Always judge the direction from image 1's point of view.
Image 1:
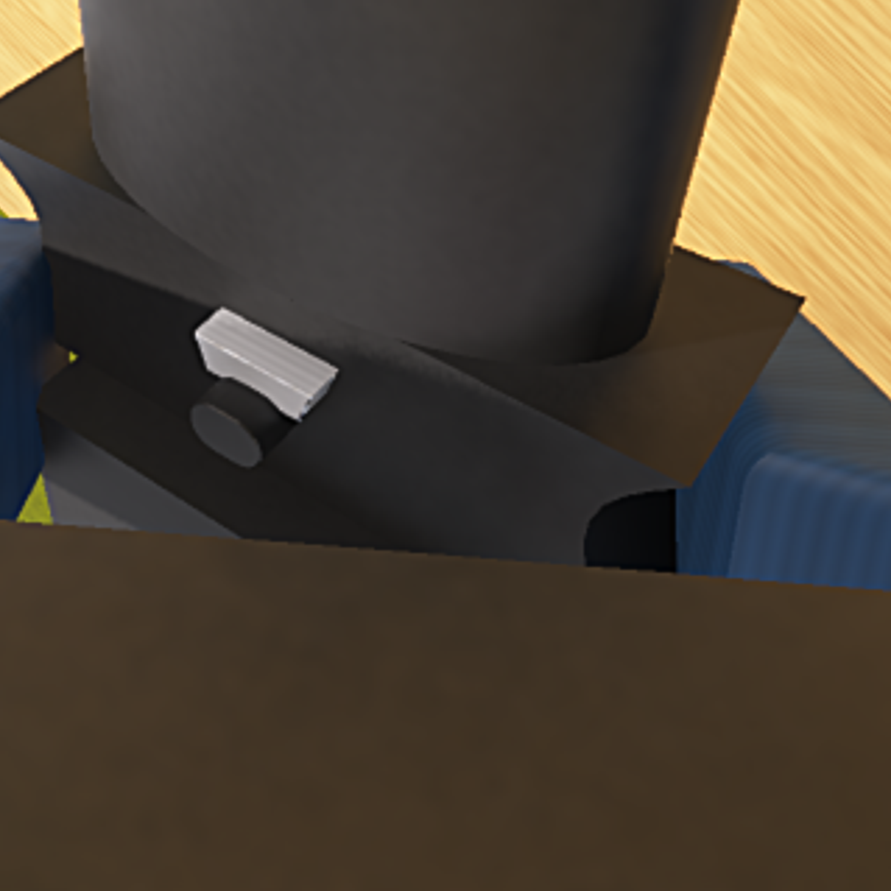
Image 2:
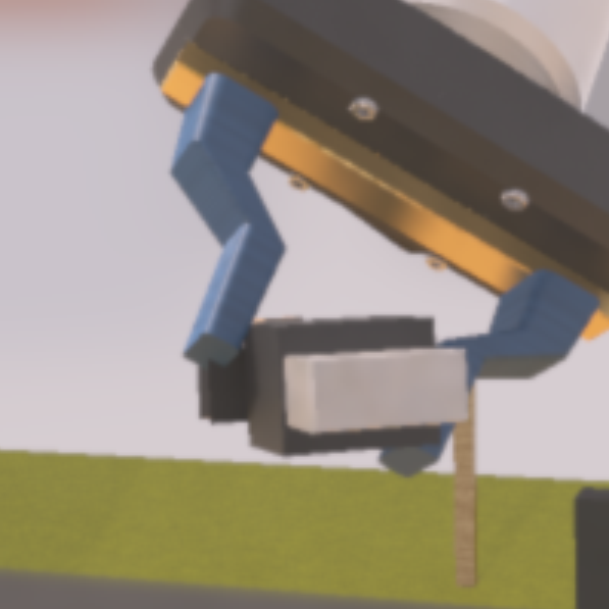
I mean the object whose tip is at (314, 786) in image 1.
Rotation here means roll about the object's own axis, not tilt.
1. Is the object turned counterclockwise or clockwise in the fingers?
Clockwise
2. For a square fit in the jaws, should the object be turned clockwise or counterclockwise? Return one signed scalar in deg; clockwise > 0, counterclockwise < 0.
-32
